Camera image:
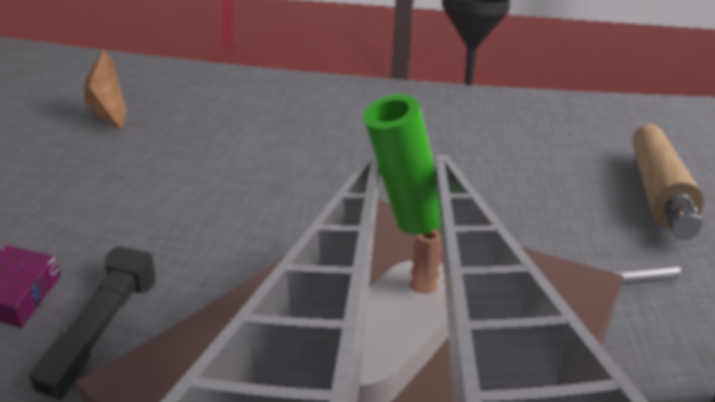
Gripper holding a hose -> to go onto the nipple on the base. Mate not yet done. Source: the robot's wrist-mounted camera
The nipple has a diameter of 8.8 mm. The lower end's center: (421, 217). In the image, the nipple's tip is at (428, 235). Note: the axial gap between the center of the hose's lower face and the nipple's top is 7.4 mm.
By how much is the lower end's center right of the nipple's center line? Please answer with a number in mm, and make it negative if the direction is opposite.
-2.7
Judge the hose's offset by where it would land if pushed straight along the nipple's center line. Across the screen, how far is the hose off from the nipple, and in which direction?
2.7 mm to the left
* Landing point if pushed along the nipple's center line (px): (419, 239)
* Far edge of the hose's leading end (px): (421, 200)
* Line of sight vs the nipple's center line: 57 degrees
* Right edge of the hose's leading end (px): (446, 215)
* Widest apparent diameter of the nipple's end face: 24 px
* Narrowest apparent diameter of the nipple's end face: 12 px
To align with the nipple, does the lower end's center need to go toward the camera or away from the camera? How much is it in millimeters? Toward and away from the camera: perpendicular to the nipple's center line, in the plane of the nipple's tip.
Away, 2.5 mm
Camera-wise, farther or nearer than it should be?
Nearer
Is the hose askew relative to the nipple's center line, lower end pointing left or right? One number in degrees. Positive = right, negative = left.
15
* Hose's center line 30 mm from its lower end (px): (397, 135)
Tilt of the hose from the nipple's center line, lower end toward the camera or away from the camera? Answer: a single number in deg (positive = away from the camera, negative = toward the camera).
15
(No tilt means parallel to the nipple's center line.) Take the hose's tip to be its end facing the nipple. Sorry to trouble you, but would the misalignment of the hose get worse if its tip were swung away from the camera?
Yes
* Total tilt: 21 degrees
